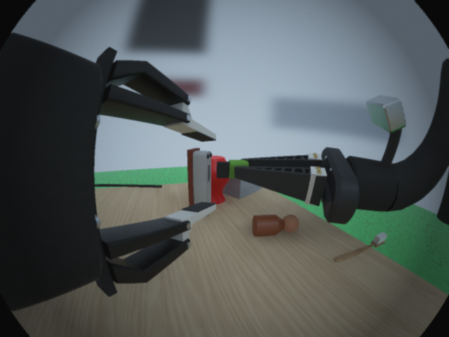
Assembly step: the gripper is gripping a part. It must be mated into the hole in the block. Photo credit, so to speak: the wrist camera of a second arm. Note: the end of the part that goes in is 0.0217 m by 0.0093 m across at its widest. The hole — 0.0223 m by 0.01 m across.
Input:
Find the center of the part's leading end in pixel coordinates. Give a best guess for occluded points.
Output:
[216, 169]

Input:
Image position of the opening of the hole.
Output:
[209, 172]

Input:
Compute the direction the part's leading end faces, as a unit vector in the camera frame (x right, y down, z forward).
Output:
[-0.99, 0.00, -0.13]

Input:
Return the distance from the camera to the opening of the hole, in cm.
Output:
21.0 cm

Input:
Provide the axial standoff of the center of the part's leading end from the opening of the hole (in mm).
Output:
10.8

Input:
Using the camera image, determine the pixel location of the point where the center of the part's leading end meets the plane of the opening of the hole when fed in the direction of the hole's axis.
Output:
[208, 168]

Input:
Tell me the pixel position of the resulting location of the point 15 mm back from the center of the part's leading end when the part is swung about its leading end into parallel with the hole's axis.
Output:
[228, 170]

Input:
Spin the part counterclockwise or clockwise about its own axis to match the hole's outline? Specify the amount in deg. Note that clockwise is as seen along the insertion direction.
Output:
Hard to tell from this view: somewhere between 28 degrees clockwise and 1 degree counterclockwise. I'd look again from closer, or from another side.

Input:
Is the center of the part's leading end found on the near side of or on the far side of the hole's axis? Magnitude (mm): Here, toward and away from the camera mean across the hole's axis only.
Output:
Unclear from this view: somewhere between 11.0 mm to the near side and 10.0 mm to the far side. A closer look or another angle would help.

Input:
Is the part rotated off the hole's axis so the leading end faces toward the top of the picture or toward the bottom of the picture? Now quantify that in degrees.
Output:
4 degrees down

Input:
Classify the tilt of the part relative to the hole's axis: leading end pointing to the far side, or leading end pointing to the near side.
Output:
near side

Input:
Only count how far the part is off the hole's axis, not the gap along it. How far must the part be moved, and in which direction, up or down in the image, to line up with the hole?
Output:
5.3 mm down

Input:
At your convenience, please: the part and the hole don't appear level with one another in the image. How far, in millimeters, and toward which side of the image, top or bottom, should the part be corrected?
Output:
Toward the bottom, 5.3 mm
